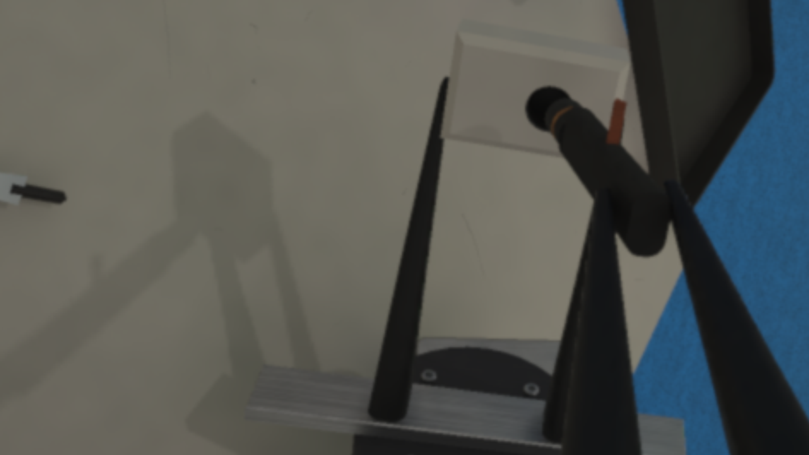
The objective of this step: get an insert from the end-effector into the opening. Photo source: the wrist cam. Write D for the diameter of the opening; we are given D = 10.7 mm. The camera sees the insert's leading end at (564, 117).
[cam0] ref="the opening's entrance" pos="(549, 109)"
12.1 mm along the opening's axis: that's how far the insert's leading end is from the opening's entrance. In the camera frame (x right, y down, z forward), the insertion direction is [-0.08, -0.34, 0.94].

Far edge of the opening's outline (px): (549, 130)
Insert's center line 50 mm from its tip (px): (621, 190)
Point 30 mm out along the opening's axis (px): (548, 151)
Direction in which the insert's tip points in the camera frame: [-0.28, -0.29, 0.91]
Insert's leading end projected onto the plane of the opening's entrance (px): (564, 102)

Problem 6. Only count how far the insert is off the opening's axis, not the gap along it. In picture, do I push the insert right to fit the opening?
No

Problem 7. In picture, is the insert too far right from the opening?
Yes

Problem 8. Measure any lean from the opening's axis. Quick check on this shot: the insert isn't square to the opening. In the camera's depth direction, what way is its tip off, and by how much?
Away from the camera, 2°

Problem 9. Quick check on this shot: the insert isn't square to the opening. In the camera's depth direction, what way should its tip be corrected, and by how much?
Toward the camera, 2°

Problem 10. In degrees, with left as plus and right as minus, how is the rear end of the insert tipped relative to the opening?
-12°

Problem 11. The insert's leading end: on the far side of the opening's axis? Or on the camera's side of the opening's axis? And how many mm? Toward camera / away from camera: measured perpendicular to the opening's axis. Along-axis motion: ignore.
Camera's side, 1.8 mm

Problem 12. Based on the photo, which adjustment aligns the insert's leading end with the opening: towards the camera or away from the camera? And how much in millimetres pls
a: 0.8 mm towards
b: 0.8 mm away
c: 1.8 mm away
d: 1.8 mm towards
c
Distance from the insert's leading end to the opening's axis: 4.0 mm
